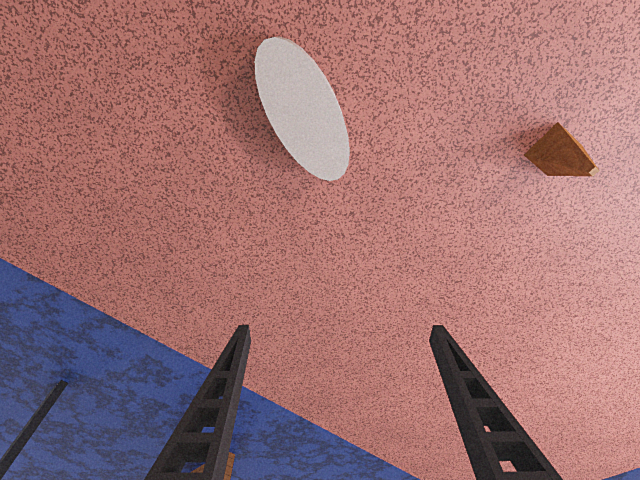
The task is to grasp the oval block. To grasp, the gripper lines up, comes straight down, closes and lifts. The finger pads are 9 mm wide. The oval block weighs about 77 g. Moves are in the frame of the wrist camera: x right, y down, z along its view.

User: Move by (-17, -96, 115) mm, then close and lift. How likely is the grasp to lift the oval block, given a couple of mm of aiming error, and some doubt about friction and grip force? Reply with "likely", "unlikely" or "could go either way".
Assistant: could go either way

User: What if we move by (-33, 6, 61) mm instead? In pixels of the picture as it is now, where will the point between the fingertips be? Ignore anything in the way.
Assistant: (278, 314)

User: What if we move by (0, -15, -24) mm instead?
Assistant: (345, 308)

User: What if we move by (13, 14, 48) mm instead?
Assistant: (359, 334)

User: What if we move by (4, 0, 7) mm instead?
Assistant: (349, 327)

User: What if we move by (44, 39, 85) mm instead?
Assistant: (399, 356)

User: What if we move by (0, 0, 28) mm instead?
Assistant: (337, 317)

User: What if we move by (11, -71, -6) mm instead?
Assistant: (371, 152)

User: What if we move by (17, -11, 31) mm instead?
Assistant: (370, 293)
